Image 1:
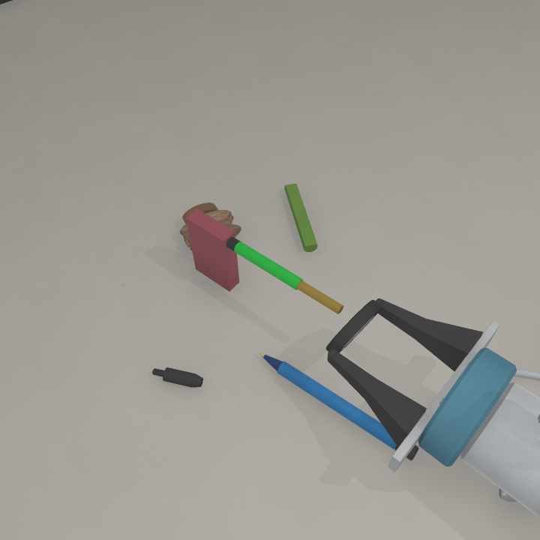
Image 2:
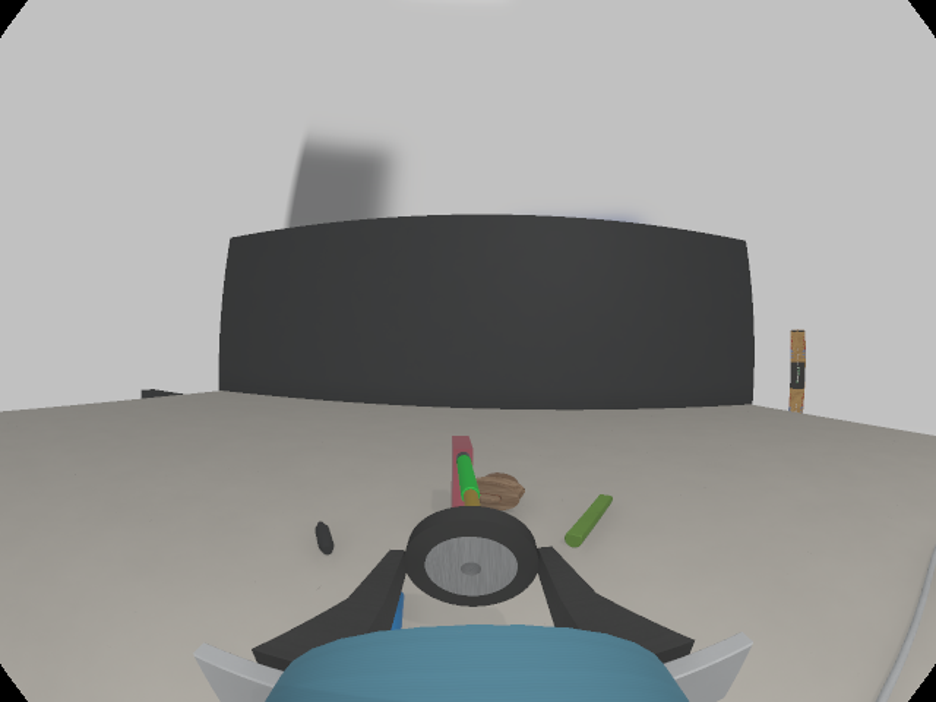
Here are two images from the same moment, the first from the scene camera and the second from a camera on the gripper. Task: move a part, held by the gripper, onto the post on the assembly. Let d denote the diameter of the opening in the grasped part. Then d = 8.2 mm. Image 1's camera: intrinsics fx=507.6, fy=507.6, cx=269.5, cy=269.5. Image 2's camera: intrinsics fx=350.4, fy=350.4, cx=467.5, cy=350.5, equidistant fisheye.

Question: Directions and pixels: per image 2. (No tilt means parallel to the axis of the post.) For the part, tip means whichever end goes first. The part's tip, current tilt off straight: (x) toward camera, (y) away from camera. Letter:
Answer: x
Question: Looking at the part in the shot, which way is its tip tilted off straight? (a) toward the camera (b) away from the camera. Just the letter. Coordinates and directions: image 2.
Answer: a
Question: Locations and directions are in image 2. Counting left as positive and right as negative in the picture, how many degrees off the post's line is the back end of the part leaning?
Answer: 8°
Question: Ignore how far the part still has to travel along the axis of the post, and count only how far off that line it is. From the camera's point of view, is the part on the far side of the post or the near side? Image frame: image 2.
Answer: The far side
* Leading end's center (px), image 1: (349, 324)
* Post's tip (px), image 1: (340, 309)
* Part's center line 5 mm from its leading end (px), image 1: (354, 328)
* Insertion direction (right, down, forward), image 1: [-0.78, -0.48, 0.39]
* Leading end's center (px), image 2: (471, 553)
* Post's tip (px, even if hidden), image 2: (477, 529)
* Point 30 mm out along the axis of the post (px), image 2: (485, 566)
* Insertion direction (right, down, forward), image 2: [-0.07, 0.02, 1.00]
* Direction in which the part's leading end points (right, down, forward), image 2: [0.04, -0.21, 0.98]
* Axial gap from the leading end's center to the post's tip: 11 mm
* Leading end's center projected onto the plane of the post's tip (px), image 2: (469, 541)
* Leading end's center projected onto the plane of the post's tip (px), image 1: (337, 316)
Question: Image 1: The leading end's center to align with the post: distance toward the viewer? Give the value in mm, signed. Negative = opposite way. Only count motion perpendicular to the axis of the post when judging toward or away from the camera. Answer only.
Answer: 4
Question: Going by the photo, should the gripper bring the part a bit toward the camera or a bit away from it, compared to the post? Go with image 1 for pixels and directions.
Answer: A bit toward the camera, 4 mm.
